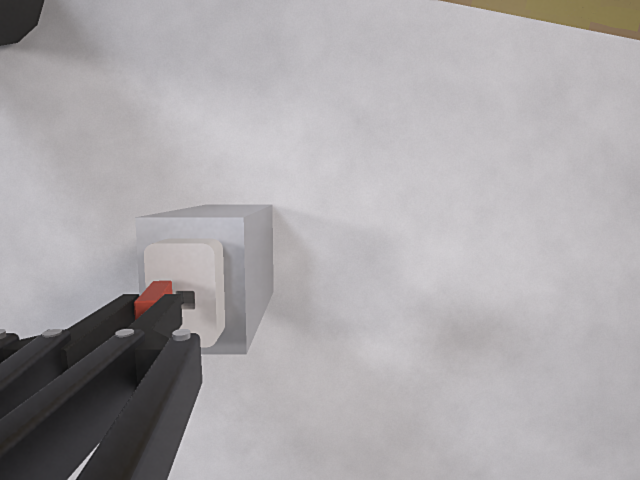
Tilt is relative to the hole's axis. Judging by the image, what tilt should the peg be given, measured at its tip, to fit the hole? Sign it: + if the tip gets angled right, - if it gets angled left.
10°

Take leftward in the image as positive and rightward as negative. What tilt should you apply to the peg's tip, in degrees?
-10°

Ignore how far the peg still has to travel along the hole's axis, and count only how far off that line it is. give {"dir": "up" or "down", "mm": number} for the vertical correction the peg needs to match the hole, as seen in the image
{"dir": "down", "mm": 5.7}

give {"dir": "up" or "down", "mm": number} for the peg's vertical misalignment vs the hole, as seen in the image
{"dir": "up", "mm": 5.7}

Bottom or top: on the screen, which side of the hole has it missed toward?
top

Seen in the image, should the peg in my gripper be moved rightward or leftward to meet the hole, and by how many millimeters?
Rightward, 8.0 mm

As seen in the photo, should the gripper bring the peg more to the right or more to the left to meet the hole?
It should bring it more to the right.
